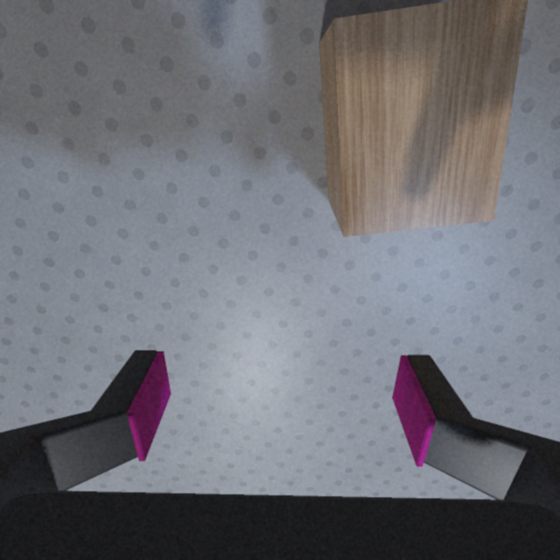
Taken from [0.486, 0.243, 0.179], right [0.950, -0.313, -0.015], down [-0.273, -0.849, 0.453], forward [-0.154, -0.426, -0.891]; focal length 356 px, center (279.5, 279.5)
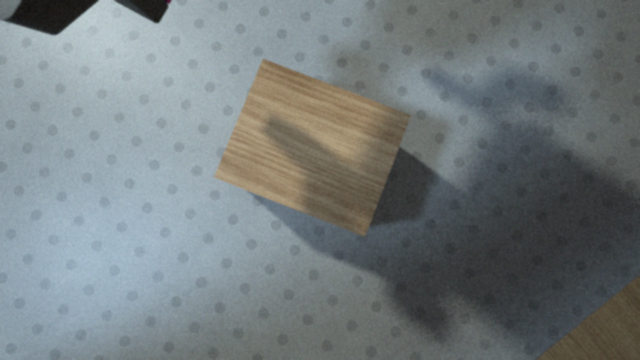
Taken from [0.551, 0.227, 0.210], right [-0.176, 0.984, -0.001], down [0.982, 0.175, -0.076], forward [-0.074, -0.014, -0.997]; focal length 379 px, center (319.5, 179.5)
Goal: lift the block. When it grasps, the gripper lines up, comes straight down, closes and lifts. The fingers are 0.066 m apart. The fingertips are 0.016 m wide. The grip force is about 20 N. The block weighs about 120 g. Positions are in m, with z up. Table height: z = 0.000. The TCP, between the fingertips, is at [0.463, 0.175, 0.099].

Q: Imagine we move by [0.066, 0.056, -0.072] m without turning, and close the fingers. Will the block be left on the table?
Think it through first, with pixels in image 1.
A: Open fingertips: [315, 89] and [493, 91]
Their height above the table: 0.028 m
Way in: clear.
The fingers overlap it by 0.025 m from their tips.
Width at the pads: 0.056 m
Once gripped, the pads press on it about 5° from head-on.
Weight: about 120 g
Center of mass: [400, 125], 0.012 m horizontally from the middle of where it's gripped
The pads can hold that.
Answer: No
